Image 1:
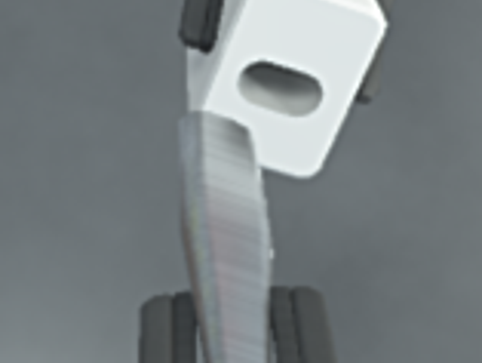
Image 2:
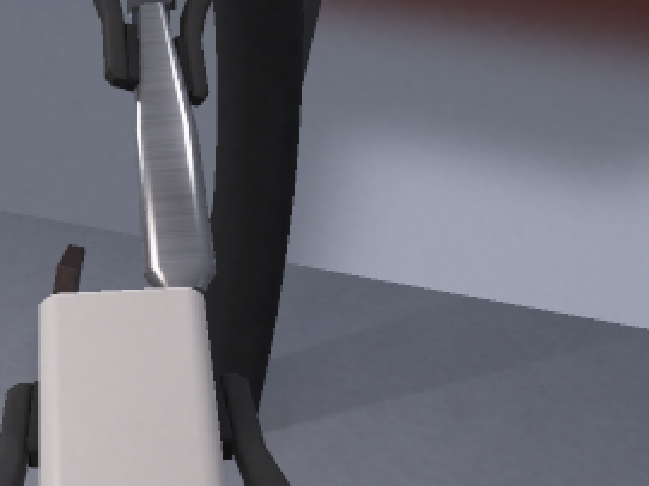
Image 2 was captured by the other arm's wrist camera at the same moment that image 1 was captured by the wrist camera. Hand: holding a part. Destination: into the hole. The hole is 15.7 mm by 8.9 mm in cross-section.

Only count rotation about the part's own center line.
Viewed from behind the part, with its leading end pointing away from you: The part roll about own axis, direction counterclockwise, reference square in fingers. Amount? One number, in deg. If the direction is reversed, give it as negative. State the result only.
-25.4
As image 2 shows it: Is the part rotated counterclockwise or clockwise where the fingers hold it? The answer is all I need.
counterclockwise
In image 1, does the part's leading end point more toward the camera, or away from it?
away
